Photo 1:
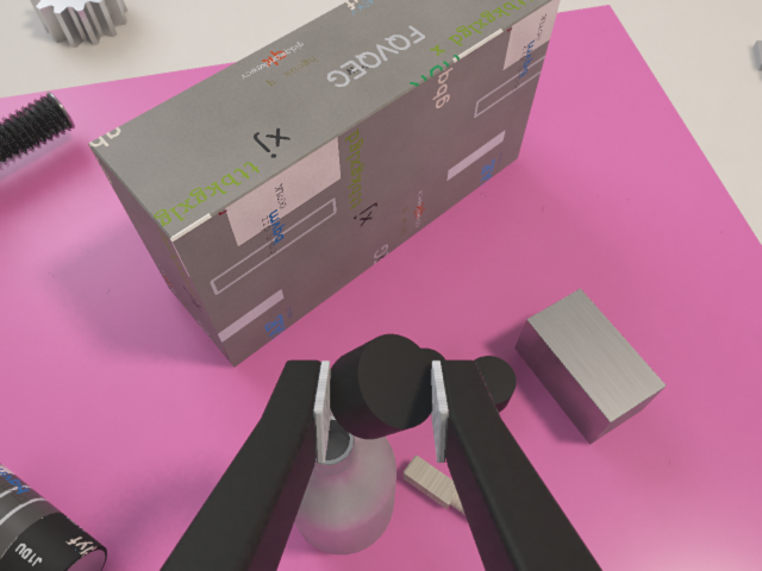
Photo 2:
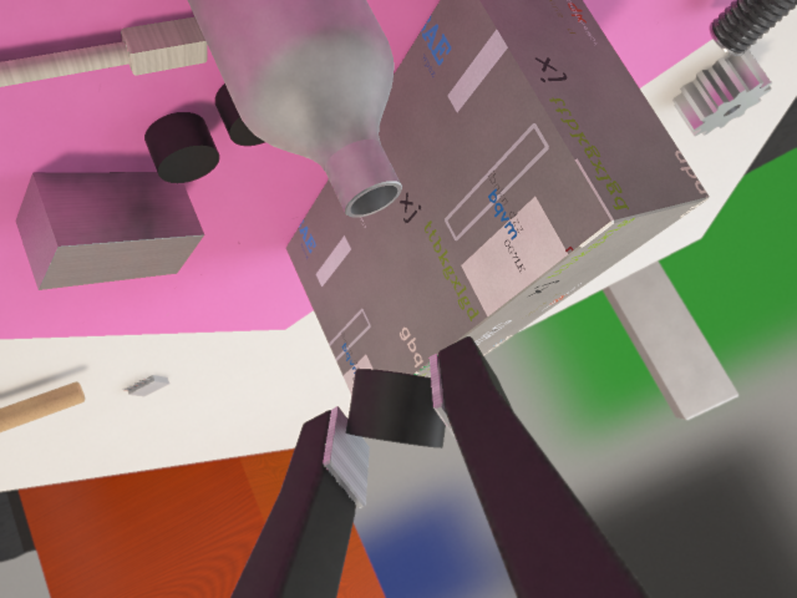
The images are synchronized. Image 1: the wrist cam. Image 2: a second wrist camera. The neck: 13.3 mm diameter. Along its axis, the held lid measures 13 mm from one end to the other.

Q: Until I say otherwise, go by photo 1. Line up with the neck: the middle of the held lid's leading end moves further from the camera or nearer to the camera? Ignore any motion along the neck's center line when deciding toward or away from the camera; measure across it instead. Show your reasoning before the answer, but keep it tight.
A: Photo 1: leading end at (364, 394), neck at (328, 439)
Photo 2: leading end at (403, 376), neck at (374, 200)
Let g be the gap along the axis, d the offset away from photo 1's camera, and s the offset to the right in photo 1
s ≈ 9.9 mm
In photo 1 it looks 7.3 mm out along the axis: 0.3 g + 0.95 d - 0.09 s = 7.3
In photo 2 it looks 33.4 mm out along the axis: 0.92 g + 0.37 d + 0.13 s = 33.4
Solving: g = 36.0 mm, d = -2.7 mm
Final answer: further

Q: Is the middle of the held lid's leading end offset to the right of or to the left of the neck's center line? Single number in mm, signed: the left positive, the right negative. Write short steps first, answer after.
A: Leading end at (364, 394), neck at (328, 439)
Gap along the axis ≈ 36.0 mm
Pushed straight on, it lands at (367, 444)
Its miss has a component of 37.9 px to the right
Scale that way ≈ 3.84 px/mm
Offset = 37.9 / 3.84 = 9.9 mm
Final answer: -9.9

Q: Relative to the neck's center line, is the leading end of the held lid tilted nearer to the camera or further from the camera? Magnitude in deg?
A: 12° further

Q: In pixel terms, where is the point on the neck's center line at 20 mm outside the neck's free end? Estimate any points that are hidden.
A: (323, 413)

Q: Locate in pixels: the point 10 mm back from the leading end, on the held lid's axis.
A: (391, 383)

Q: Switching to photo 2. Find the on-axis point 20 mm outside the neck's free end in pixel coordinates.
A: (414, 282)

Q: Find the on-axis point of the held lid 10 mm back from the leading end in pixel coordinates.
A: (396, 426)

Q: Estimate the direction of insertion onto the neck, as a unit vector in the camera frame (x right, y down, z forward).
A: [-0.42, -0.87, 0.25]

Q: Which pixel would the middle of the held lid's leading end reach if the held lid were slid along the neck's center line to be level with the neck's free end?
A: (331, 223)

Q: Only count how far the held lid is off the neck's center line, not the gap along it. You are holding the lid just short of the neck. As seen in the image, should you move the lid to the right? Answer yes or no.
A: Yes

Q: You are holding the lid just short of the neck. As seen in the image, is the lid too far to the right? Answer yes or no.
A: No

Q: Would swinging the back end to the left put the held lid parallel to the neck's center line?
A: no

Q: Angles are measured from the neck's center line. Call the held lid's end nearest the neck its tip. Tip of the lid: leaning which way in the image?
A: Right
